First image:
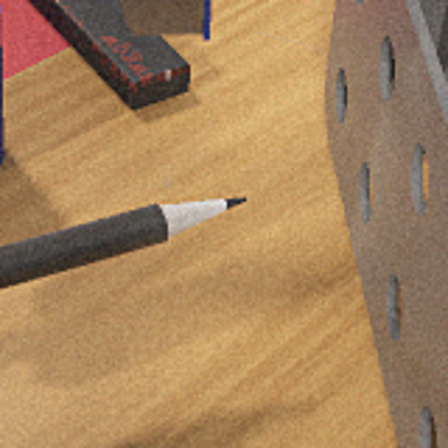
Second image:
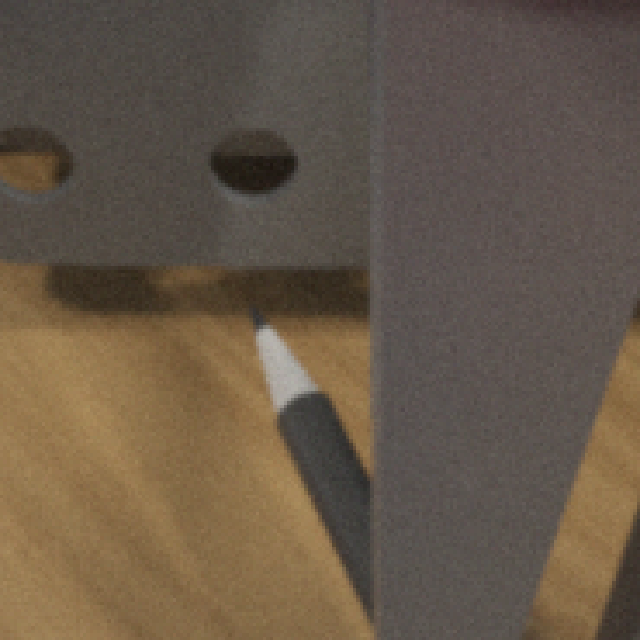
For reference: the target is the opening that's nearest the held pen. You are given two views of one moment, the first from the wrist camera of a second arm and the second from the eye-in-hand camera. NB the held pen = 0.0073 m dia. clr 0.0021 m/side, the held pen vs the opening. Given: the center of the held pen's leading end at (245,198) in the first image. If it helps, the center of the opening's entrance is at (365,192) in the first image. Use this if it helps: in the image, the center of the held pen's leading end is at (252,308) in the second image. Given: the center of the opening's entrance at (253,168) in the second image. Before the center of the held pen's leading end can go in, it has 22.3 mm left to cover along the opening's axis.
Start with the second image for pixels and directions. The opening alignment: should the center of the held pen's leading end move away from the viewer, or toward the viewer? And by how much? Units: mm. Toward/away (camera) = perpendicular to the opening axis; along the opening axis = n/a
Toward, 1 mm
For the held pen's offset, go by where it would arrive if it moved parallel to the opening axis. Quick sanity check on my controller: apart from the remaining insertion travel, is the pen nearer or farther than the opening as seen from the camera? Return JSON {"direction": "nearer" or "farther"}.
{"direction": "farther"}
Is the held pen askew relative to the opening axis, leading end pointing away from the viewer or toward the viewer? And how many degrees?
0 deg
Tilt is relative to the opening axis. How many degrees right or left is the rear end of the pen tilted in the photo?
21° right.
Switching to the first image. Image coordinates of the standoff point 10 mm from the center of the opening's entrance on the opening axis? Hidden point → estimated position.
(312,192)
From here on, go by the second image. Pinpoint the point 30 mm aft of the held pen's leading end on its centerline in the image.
(343,495)
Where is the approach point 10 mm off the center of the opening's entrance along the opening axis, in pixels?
(252,226)
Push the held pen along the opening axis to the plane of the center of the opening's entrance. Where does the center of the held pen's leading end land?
(253,176)
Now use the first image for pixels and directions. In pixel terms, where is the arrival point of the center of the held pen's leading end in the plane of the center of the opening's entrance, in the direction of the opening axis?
(364,198)
